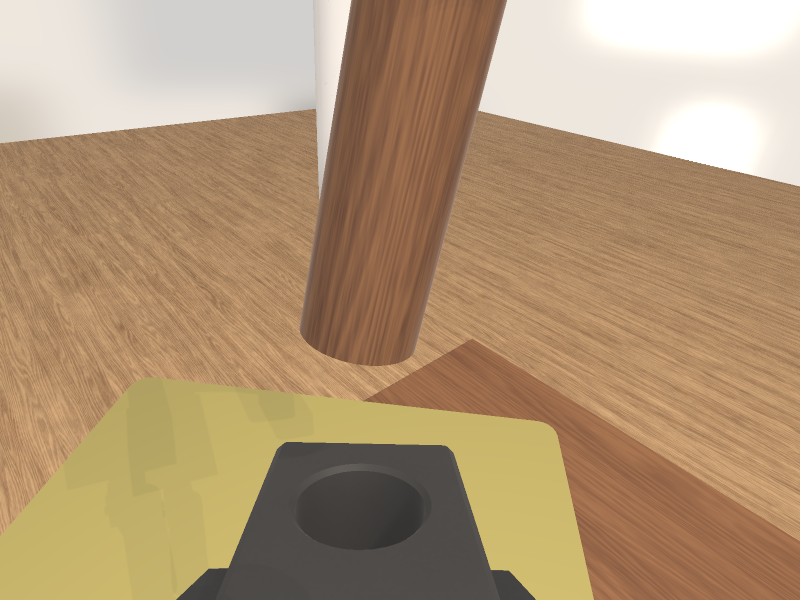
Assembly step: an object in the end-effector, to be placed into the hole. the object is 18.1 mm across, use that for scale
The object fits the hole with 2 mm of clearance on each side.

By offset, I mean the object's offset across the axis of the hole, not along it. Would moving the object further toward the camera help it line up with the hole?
No

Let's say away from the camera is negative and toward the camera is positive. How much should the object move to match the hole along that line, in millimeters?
-1.5 mm

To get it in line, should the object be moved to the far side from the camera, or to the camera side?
To the far side from the camera, 1.5 mm.

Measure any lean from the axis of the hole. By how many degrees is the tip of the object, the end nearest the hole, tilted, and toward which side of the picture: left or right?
9° to the left

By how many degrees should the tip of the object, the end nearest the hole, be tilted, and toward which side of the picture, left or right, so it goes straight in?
9° to the right

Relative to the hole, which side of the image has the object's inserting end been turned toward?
Left

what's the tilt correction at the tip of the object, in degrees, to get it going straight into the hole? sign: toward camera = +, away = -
+12°

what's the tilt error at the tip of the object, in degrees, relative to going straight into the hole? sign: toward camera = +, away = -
-12°

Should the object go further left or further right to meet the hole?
right

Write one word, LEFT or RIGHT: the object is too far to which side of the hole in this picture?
LEFT
